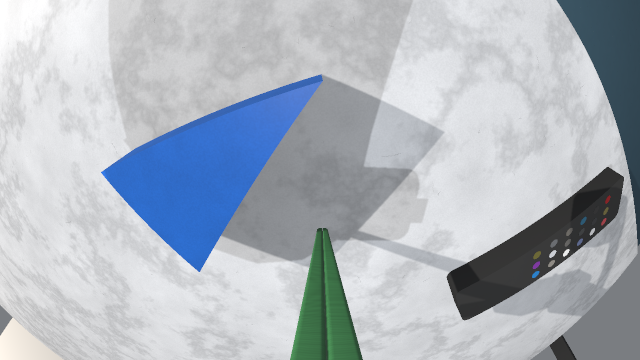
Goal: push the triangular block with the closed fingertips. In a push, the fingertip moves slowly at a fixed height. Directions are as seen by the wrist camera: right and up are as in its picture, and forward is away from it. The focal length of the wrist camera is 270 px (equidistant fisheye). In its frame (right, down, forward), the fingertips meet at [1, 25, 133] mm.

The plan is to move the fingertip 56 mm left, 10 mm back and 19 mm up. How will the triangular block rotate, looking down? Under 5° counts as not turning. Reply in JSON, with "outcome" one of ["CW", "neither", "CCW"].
{"outcome": "CW"}

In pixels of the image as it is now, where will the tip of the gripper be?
[207, 192]

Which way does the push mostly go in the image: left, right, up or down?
left
